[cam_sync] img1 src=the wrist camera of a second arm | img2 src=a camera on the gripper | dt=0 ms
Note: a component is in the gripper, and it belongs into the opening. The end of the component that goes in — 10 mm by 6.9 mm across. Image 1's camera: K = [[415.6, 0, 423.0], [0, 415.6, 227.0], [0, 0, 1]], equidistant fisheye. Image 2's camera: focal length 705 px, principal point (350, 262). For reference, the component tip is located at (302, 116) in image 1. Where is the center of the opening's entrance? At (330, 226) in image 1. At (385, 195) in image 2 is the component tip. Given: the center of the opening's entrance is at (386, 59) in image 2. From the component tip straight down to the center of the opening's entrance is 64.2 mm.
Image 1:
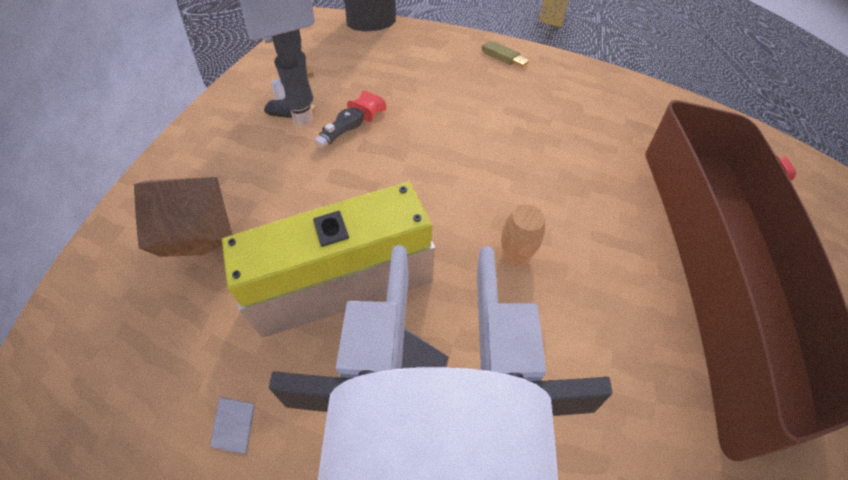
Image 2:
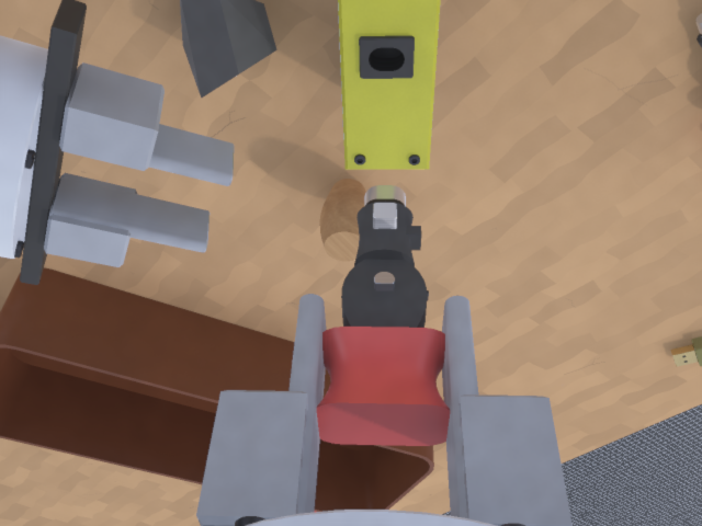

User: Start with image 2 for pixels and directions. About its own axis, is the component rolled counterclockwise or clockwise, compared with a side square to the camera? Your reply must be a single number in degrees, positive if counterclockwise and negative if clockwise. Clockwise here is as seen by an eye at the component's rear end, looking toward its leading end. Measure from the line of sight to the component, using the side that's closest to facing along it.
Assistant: 0
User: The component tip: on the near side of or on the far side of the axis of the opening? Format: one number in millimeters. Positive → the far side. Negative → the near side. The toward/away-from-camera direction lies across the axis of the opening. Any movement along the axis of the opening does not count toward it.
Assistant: 0.0
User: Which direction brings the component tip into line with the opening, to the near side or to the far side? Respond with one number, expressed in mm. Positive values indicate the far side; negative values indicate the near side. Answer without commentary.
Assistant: 0.0
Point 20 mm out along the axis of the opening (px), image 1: (322, 198)
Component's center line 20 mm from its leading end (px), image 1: (291, 68)
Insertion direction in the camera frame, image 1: [-0.01, 0.60, 0.80]
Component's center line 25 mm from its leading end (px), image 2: (384, 269)
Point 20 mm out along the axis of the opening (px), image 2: (386, 95)
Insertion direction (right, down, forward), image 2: [0.04, -0.72, 0.69]
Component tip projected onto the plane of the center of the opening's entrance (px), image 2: (386, 59)
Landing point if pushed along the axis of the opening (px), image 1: (330, 226)
